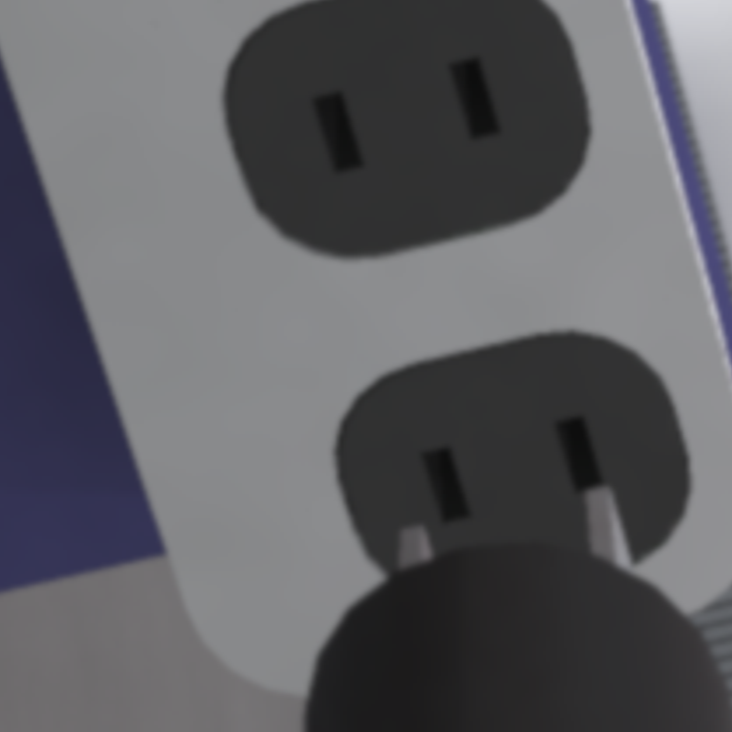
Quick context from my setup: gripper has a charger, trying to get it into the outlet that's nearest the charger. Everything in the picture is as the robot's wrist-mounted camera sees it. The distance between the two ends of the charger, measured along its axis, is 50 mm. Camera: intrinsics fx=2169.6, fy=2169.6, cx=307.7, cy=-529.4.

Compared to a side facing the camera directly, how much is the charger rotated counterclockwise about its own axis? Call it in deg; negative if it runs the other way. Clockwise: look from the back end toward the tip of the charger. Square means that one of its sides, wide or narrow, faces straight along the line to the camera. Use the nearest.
+13

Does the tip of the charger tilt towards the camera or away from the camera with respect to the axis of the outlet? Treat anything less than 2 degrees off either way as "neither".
neither

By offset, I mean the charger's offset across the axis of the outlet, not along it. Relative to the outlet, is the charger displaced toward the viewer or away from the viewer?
Away from the viewer

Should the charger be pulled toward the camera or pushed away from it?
pulled

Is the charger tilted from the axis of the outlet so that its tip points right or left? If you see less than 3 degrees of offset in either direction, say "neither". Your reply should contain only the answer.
neither
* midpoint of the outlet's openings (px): [406, 115]
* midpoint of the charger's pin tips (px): [516, 545]
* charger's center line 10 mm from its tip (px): [520, 655]
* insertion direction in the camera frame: [0.04, -0.19, 0.98]
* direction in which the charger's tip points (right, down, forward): [0.07, -0.20, 0.98]
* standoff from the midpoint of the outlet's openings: 51 mm
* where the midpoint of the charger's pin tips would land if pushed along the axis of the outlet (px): [483, 160]
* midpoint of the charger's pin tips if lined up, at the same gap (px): [412, 486]
